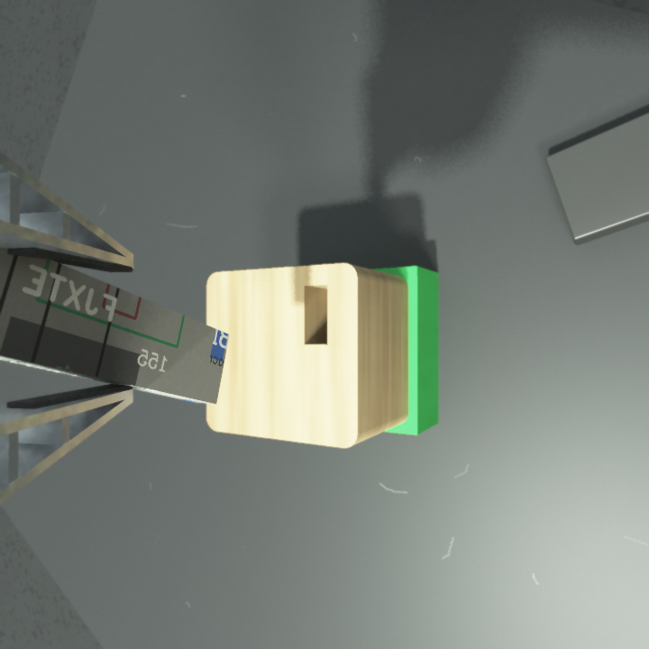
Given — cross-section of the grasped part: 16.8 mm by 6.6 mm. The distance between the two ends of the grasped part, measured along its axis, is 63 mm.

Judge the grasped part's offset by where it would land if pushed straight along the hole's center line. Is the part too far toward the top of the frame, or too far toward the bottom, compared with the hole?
Too far toward the bottom
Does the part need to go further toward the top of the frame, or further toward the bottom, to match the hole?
Further toward the top
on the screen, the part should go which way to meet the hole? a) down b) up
b
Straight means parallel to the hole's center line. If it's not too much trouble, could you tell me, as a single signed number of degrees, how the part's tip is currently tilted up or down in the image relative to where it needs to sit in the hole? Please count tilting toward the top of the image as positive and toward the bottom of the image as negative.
-16°
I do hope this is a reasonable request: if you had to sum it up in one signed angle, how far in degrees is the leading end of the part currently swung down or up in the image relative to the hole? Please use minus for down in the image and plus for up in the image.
-16°
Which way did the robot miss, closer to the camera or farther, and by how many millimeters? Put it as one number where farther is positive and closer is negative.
+3 mm
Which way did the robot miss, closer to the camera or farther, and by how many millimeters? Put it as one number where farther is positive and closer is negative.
+3 mm
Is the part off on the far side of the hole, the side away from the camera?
Yes
